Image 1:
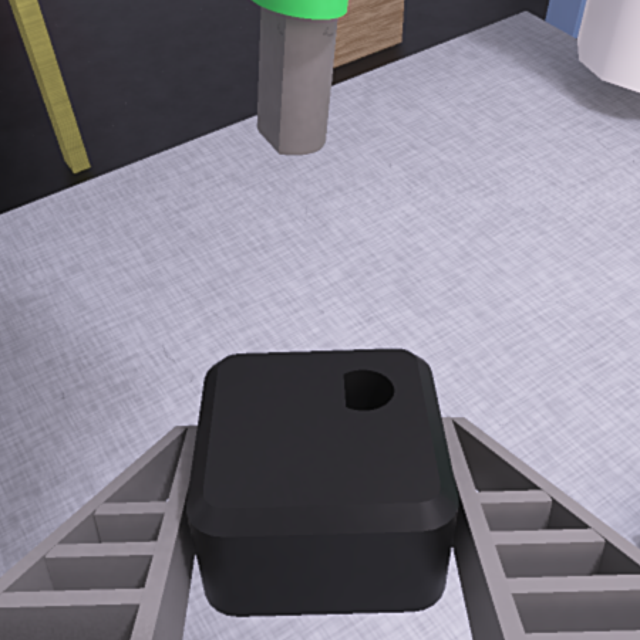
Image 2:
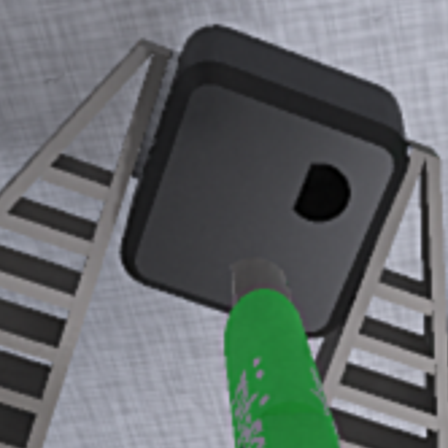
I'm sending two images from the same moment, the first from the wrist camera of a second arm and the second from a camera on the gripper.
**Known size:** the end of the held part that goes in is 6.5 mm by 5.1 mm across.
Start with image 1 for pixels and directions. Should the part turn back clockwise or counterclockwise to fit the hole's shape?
clockwise
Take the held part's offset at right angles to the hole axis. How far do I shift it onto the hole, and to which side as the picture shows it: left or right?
7 mm to the right
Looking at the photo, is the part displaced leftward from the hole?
Yes
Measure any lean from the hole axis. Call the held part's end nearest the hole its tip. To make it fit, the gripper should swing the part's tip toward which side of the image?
Right
